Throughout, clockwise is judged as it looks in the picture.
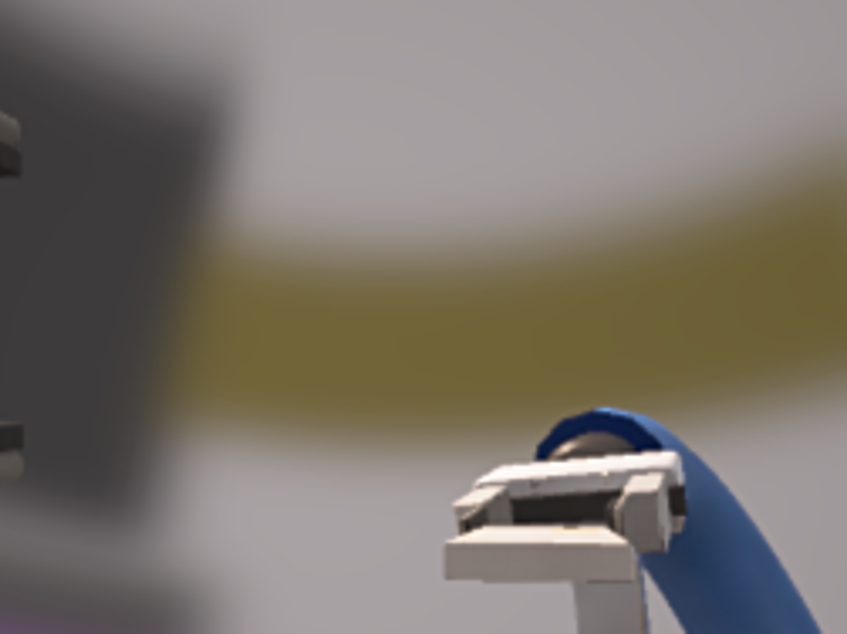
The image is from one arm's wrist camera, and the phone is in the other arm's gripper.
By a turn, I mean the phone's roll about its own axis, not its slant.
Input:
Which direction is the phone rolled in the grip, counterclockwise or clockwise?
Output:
clockwise

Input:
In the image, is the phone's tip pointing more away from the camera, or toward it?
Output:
toward

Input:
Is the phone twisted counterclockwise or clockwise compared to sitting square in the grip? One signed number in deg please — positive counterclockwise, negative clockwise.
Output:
-4.0
